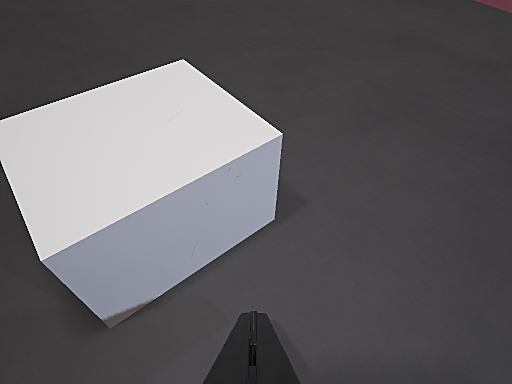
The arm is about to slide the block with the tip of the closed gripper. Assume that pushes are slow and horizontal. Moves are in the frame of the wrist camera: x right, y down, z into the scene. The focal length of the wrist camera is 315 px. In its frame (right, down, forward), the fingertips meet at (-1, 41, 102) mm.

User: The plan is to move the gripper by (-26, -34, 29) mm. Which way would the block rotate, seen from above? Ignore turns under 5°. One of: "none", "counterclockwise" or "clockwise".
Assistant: counterclockwise
